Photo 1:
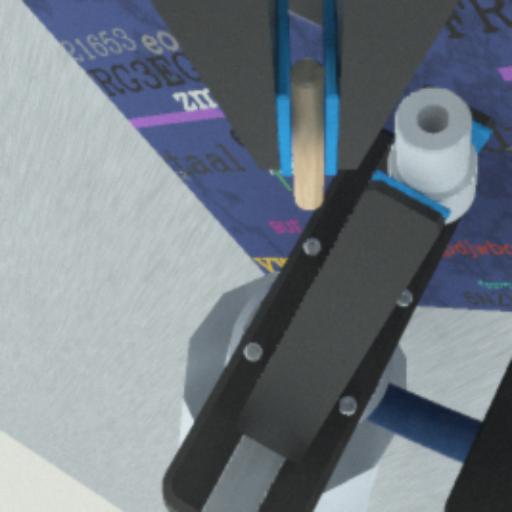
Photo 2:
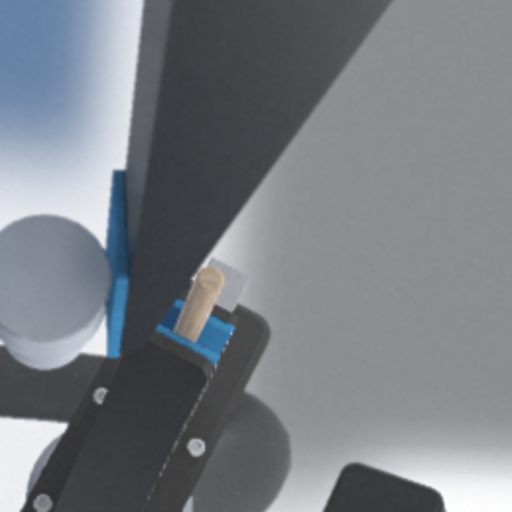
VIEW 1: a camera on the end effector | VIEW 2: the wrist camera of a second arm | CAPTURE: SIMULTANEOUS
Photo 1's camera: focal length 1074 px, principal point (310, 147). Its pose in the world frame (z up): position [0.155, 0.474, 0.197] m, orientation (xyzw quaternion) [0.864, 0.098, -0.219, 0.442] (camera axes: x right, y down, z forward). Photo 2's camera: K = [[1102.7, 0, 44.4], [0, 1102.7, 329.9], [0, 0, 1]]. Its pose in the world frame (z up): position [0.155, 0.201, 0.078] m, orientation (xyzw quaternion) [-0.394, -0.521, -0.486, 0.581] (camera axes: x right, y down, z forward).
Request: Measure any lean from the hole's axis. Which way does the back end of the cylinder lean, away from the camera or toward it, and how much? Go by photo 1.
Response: Toward the camera, 2 degrees.

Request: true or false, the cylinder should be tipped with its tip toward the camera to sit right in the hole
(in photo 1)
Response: true

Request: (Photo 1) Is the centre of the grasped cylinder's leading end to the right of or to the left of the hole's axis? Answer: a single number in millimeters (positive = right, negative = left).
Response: -19.5

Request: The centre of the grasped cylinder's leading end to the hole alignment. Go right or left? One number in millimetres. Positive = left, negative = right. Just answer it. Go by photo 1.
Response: -19.5

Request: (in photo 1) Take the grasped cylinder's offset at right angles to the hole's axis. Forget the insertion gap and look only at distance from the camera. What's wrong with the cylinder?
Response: Too close to the camera.

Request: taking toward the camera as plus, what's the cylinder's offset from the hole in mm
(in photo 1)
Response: +15.5 mm
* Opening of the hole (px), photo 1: (433, 118)
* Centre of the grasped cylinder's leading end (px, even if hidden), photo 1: (309, 198)
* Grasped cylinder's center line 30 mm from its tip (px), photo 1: (307, 94)
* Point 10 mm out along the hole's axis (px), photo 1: (433, 85)
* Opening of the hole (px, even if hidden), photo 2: (44, 325)
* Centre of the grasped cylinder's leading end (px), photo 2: (210, 278)
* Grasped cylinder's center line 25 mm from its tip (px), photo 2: (185, 333)
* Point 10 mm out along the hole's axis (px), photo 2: (44, 341)
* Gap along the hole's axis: 7.9 mm
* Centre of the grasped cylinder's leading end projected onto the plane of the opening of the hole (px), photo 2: (219, 263)
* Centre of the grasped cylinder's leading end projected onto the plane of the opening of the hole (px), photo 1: (314, 221)
